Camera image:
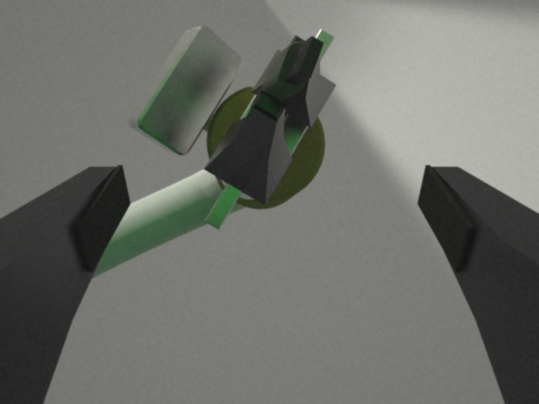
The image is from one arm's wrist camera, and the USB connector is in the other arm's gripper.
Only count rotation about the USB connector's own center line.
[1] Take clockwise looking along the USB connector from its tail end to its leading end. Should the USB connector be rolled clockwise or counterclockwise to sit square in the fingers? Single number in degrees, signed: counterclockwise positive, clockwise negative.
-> 11
